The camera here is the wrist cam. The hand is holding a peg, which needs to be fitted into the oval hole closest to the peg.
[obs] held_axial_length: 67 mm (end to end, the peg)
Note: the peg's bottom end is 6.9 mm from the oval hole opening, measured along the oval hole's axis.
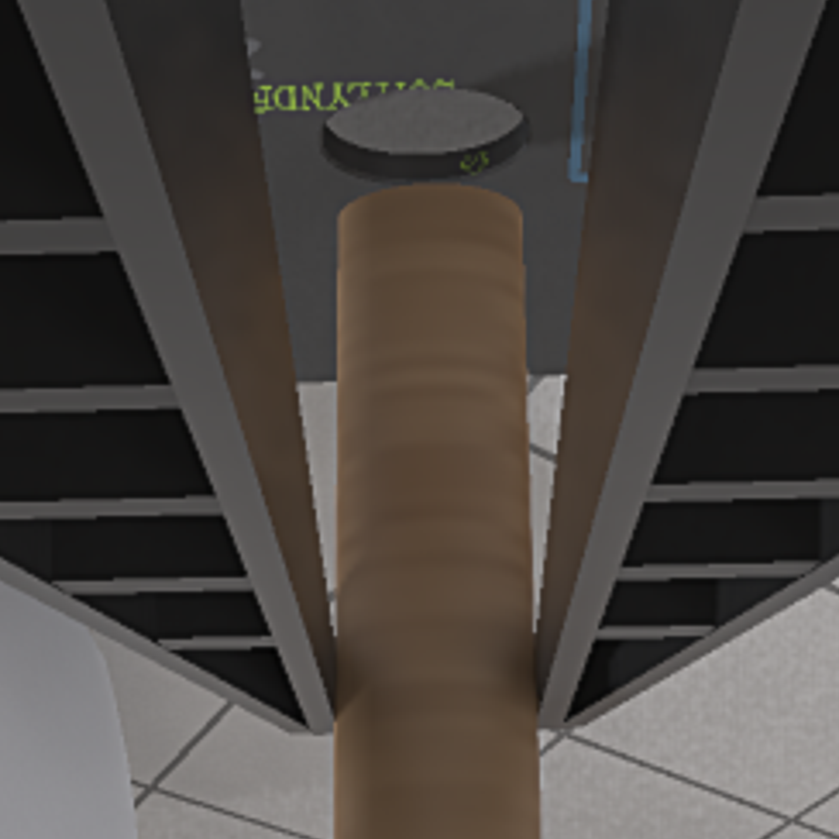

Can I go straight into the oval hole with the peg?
Yes. It's lined up and straight, so slide it straight in.

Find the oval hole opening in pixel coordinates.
(424, 137)

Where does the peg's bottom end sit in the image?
(429, 218)

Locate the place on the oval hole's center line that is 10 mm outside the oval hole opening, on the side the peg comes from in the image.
(426, 246)

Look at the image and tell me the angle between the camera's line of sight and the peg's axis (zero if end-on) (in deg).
43

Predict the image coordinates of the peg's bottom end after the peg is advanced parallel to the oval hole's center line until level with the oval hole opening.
(428, 143)

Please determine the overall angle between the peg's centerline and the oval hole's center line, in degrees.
0

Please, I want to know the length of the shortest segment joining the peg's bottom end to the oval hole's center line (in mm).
0.6
